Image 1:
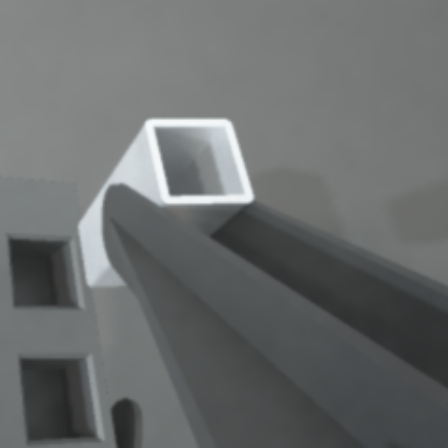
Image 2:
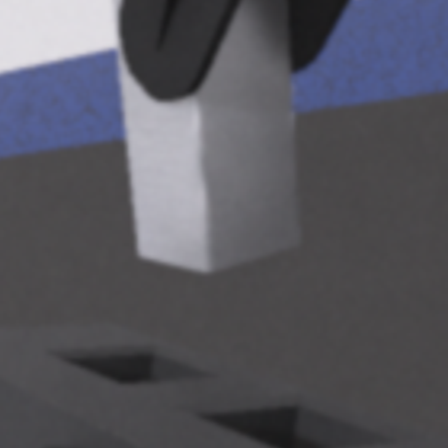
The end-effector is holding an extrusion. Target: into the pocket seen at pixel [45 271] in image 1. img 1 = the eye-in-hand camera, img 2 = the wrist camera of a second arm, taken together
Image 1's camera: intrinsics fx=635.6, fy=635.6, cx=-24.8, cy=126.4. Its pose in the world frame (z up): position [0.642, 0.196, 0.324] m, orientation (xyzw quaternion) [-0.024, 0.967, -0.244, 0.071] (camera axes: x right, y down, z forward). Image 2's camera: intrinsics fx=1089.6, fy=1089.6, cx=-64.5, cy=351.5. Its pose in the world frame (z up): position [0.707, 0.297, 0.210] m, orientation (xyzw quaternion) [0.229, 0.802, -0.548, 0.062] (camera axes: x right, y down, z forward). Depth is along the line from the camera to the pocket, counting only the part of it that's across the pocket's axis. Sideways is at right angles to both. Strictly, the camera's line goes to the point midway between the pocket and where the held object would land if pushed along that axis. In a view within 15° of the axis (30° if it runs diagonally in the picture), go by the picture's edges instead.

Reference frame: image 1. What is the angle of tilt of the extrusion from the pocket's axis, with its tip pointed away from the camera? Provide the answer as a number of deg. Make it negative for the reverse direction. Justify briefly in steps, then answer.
Tip at [115, 252]
50 mm back along its center line: [177, 182]
If it were straight, that would be at [221, 183]
The difference has a component of 30.0 px nearer to the camera
At about 3.07 px/mm, that's 30.0 / 3.07 = 9.8 mm
Its back end leans asin(9.8 / 50) = 11° that way, so its tip points further from the camera
Answer: 11
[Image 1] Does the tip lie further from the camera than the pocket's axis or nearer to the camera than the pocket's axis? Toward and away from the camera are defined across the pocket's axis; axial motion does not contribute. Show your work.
Image 1: tip at [115, 252], pocket at [45, 271]
Image 2: tip at [217, 249], pocket at [140, 362]
Let g be the gap along the axis, d the offset away from image 1's camera, and s the offset downward in image 1
s ≈ 7.4 mm
In image 1 it looks 20.1 mm out along the axis: 0.51 g + 0.86 d - 0.03 s = 20.1
In image 2 it looks 20.5 mm out along the axis: 0.98 g + 0.2 d - 0.08 s = 20.5
Solving: g = 19.0 mm, d = 12.4 mm
Answer: further
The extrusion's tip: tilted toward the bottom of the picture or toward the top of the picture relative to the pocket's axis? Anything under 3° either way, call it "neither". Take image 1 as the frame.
down
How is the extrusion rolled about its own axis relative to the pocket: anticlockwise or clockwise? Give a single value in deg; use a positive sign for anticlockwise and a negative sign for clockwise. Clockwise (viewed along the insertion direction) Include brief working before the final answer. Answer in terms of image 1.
Across its tip, its midline runs from [109, 221] to [121, 285]
Matched to the pocket, that would run from [109, 221] to [121, 285]
So it's rolled about 0°
Answer: 0
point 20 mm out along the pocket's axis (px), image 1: [73, 250]
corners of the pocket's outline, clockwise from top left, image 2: [52, 352], [154, 346], [232, 373], [123, 382]
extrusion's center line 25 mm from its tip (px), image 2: [206, 102]
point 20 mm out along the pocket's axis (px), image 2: [150, 245]
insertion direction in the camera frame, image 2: [-0.04, 0.98, 0.22]
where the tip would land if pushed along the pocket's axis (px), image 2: [207, 357]
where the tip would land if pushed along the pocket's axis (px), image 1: [85, 272]
